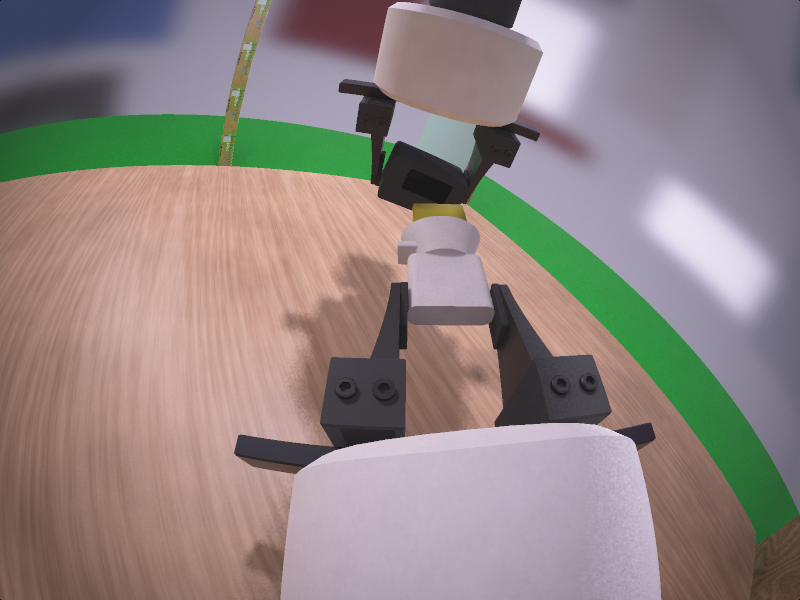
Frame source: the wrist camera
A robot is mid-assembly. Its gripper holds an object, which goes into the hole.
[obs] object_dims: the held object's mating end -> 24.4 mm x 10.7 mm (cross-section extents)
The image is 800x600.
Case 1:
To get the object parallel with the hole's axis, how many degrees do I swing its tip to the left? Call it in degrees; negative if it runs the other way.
0
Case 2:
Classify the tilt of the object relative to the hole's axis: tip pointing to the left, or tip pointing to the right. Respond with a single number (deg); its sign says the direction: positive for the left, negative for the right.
0
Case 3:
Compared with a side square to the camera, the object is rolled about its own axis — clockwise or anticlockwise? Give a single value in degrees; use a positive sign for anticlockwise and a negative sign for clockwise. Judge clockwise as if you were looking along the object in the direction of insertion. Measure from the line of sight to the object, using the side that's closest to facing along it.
-12
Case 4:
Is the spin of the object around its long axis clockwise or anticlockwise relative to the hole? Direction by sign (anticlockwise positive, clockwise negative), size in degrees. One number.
+24
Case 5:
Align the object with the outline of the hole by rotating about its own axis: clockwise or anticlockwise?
Clockwise
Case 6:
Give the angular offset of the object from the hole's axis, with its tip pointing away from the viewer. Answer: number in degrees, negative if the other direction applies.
0
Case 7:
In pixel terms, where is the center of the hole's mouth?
[427, 187]
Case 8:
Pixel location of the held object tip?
[437, 212]
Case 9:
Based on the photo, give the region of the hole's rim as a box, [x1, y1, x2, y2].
[400, 168, 453, 205]
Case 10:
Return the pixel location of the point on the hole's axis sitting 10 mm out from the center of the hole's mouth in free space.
[428, 194]
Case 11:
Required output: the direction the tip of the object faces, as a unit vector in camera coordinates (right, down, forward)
[0.02, -0.72, 0.70]
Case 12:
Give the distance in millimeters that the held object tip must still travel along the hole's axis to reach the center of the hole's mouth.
29.7 mm
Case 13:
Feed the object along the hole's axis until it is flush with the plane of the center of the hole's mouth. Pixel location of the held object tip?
[433, 187]
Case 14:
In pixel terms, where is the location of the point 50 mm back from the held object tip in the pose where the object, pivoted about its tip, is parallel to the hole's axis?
[446, 279]
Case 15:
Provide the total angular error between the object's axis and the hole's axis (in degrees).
0°
